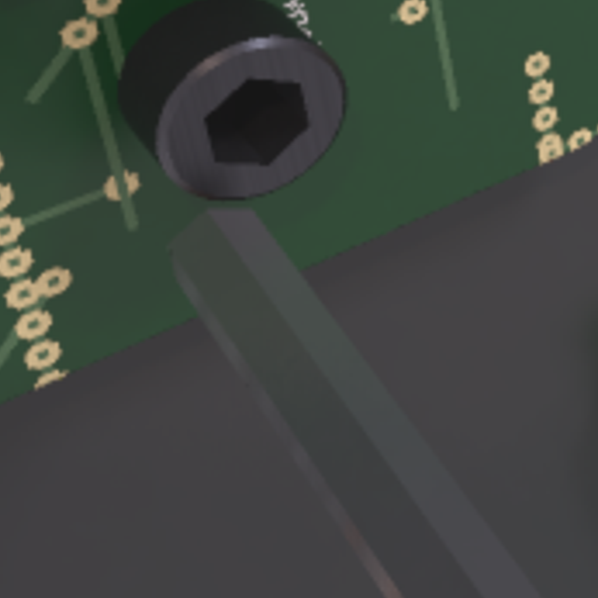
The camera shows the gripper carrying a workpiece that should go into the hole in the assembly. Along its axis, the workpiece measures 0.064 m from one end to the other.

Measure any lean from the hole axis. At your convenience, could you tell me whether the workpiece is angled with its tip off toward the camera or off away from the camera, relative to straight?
Toward

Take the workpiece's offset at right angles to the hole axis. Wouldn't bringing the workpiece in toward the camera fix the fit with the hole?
Yes

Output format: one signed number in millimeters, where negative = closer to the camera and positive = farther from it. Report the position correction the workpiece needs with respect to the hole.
-3.5

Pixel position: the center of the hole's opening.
(258, 122)

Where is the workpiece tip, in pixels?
(212, 241)

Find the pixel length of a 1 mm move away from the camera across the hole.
15.3

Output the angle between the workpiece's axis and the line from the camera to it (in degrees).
39°

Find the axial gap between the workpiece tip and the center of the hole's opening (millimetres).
1.7 mm

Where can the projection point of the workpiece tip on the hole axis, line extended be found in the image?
(270, 135)

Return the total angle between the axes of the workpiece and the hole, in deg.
4°
